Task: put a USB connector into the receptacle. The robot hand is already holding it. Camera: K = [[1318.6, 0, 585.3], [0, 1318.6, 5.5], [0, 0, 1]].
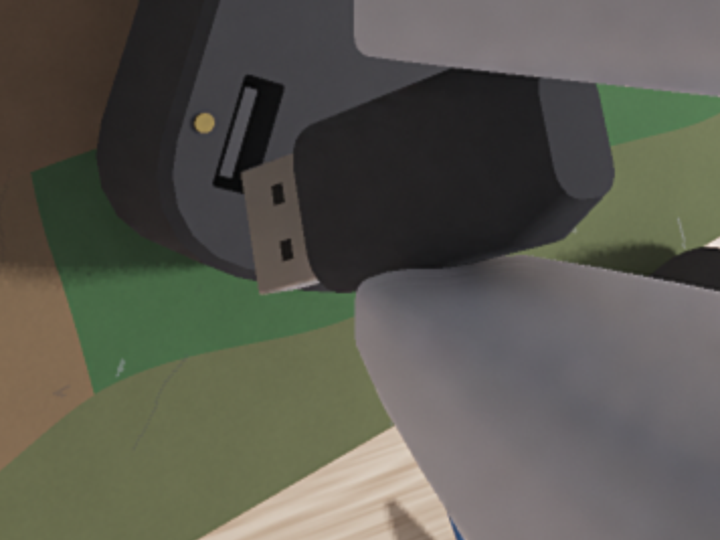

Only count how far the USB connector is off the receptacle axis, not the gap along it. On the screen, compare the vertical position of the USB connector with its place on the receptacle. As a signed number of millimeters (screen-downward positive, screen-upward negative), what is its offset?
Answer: +8.7 mm
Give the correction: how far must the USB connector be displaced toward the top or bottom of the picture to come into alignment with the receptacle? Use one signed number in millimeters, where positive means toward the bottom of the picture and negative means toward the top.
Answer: -8.7 mm
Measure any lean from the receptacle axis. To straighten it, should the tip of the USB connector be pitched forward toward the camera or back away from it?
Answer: The tip should be pitched back away from the camera.
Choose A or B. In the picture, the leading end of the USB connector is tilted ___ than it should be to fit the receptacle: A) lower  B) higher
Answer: A
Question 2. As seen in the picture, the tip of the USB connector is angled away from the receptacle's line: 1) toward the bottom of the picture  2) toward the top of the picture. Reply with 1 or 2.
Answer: 1
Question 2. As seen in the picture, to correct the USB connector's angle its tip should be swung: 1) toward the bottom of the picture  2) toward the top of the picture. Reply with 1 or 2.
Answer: 2
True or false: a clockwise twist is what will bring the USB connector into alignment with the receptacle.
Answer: True
